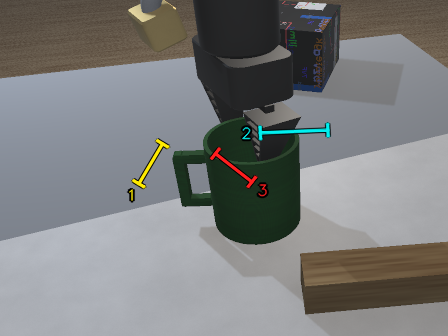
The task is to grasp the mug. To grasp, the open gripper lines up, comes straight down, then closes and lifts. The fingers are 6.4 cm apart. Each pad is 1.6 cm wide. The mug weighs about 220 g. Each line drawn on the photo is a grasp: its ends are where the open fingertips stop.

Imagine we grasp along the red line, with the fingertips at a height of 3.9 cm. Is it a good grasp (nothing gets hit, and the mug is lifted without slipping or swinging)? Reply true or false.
true
